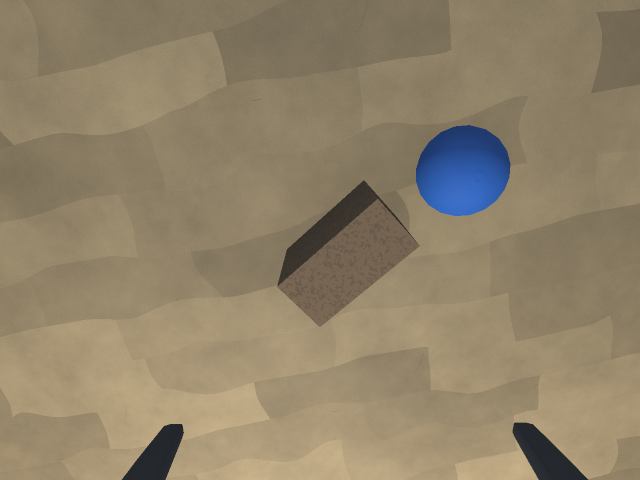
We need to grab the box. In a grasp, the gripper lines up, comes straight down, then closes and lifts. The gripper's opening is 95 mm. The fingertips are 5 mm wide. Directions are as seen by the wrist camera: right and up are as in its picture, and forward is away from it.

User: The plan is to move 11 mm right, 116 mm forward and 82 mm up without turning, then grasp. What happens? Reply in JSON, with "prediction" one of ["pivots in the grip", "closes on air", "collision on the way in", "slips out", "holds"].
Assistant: {"prediction": "slips out"}
